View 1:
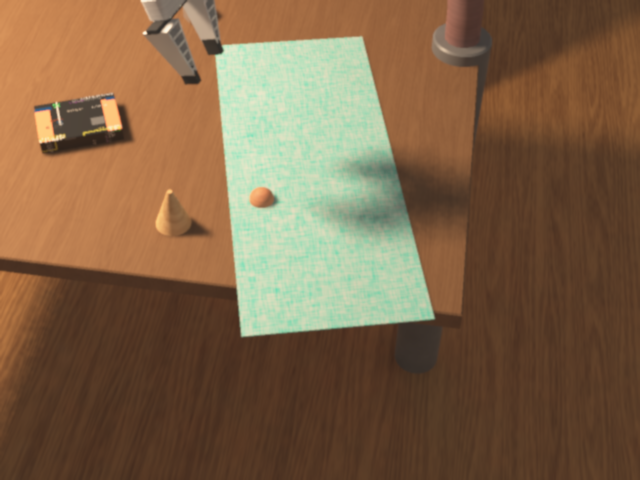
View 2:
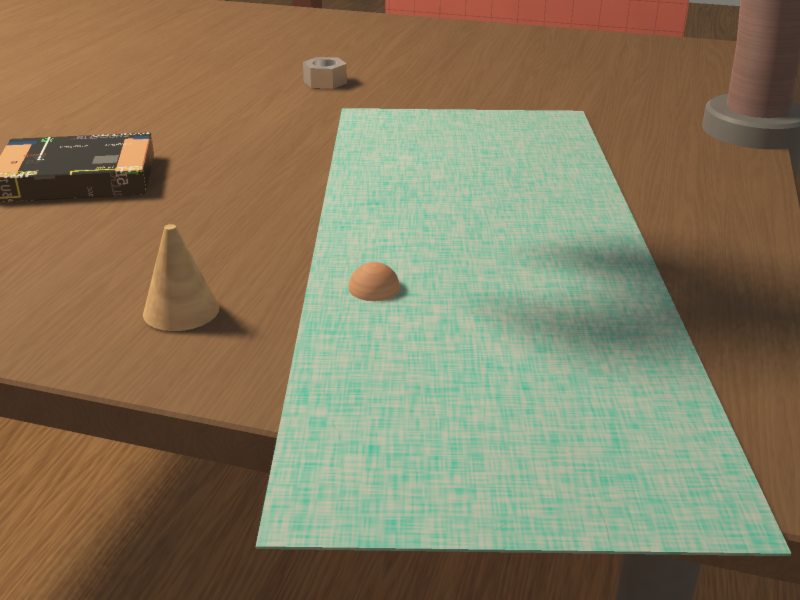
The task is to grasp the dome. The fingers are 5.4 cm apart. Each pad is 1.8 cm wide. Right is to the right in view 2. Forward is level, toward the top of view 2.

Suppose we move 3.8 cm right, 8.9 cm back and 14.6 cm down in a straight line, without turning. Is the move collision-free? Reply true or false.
true
